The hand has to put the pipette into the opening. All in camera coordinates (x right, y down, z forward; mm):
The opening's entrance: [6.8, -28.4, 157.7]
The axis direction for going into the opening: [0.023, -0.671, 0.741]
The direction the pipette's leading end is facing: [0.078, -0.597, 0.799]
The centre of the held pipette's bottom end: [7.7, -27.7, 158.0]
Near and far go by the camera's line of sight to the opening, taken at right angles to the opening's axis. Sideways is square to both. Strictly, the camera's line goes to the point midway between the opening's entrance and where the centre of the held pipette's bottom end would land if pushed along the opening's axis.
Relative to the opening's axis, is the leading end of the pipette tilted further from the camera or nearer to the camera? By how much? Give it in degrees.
6 deg further

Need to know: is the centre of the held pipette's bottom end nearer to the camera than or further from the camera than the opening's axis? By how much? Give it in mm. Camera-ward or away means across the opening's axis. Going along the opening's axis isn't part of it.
1 mm further

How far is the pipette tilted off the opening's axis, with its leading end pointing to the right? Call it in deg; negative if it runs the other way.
3
